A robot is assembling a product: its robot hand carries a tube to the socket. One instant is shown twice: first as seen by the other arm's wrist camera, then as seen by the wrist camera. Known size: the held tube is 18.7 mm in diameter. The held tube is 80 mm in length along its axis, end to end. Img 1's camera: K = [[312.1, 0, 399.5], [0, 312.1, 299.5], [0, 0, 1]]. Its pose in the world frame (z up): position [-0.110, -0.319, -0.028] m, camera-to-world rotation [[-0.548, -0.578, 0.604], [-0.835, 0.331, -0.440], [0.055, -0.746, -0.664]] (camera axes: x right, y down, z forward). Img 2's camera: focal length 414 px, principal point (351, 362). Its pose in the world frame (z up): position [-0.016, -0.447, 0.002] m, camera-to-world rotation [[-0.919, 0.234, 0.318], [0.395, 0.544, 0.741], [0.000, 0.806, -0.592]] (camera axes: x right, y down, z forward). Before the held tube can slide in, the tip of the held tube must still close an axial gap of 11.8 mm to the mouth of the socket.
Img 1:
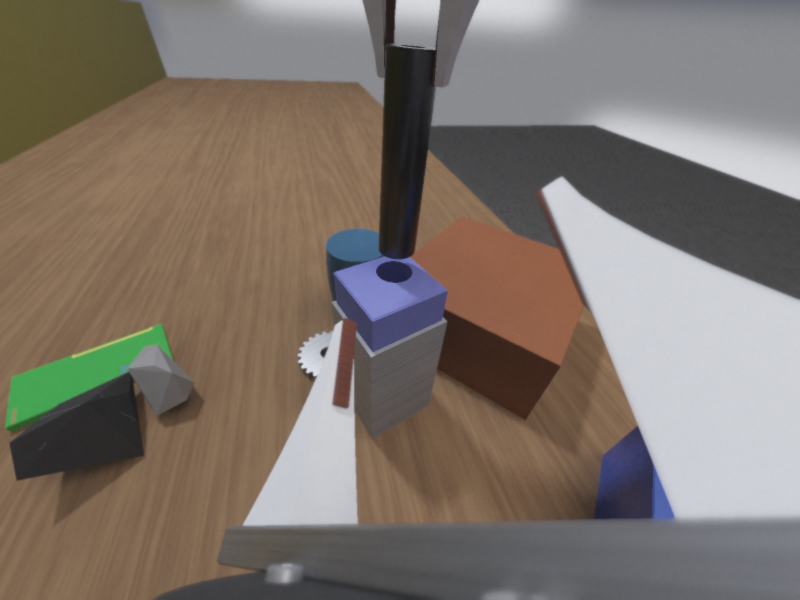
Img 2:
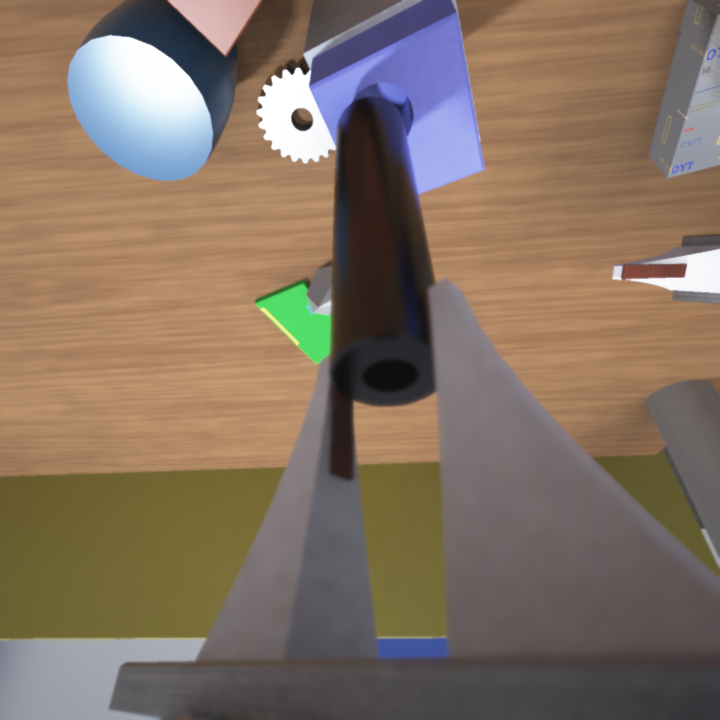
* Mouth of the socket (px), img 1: (394, 271)
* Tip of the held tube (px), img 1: (396, 248)
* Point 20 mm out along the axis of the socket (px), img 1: (395, 237)
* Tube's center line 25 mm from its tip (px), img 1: (400, 201)
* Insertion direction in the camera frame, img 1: [-0.05, 0.75, 0.66]
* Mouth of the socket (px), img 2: (380, 120)
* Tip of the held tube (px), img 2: (370, 135)
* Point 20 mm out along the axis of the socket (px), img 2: (383, 155)
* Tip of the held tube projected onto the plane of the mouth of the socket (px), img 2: (369, 115)
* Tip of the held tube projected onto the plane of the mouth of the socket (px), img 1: (395, 267)
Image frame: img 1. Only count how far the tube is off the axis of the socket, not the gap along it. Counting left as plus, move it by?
0.7 mm
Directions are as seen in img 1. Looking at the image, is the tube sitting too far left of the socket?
No
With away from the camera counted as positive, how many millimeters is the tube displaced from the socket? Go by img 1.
3.4 mm
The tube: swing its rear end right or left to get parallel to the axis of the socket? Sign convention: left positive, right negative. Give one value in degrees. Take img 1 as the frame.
+1
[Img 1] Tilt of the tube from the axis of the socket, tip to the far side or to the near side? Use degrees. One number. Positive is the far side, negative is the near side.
0
